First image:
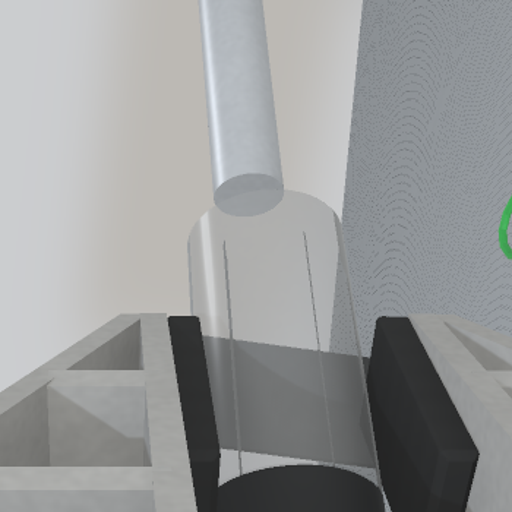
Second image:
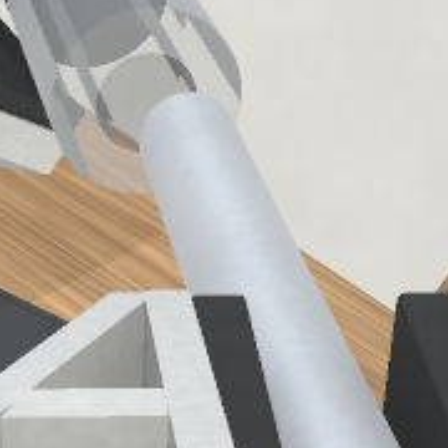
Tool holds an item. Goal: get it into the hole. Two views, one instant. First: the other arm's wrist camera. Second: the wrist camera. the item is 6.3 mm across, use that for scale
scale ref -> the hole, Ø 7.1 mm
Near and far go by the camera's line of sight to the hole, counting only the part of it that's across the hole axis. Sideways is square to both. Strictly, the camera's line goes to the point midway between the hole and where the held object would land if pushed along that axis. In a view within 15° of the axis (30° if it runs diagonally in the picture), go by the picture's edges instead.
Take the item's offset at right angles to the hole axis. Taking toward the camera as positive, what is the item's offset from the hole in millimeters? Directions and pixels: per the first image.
-1 mm
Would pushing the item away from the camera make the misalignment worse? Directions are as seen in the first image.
Yes
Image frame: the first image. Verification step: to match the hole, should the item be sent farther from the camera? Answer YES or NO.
NO
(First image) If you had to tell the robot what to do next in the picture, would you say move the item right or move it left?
I'd say move it right.
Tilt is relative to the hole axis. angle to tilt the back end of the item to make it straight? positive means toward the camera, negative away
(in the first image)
-6.1°
